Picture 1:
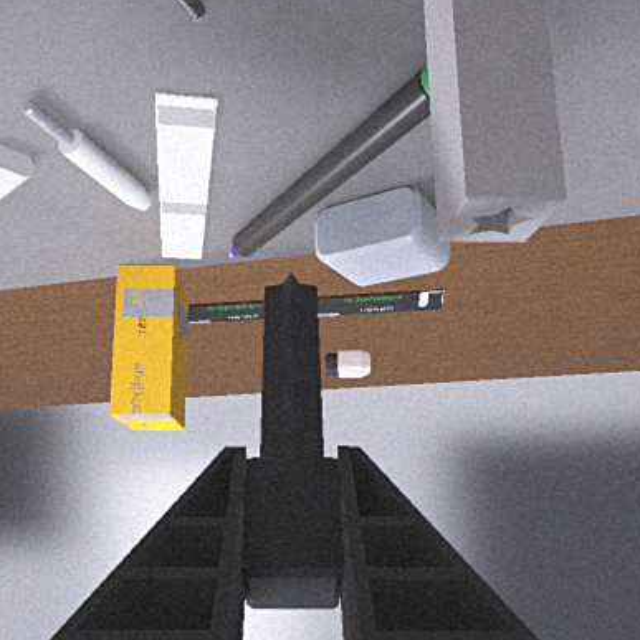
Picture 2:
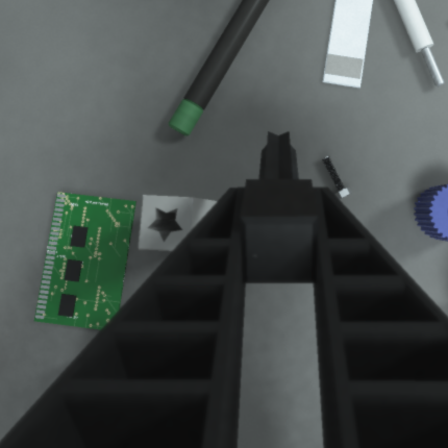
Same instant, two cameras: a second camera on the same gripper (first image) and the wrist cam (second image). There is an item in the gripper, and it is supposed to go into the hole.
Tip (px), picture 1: (291, 291)
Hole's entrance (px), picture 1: (498, 222)
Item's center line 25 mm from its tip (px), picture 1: (291, 394)
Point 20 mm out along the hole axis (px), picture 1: (508, 342)
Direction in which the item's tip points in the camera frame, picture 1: [0.01, -0.77, 0.63]
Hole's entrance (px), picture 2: (165, 223)
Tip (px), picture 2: (278, 144)
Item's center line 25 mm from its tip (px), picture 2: (278, 177)
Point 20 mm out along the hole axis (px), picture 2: (147, 225)
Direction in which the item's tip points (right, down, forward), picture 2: [0.02, -0.30, 0.95]
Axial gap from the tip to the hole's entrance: 3.3 mm
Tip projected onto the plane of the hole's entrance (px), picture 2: (278, 146)
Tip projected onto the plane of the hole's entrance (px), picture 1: (291, 275)
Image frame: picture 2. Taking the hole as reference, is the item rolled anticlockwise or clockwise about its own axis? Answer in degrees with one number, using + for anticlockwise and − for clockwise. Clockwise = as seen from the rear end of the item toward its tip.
2.9
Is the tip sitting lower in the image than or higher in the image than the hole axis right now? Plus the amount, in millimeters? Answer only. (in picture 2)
Higher, 22.7 mm
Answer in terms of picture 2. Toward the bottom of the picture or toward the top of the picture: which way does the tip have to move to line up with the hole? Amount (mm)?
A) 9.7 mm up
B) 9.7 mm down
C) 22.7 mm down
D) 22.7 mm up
C
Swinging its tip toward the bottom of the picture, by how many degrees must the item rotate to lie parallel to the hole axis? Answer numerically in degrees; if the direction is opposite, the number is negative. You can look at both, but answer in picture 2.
26.5
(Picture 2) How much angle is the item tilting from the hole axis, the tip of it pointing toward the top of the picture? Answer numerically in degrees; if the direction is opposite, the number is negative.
26.5
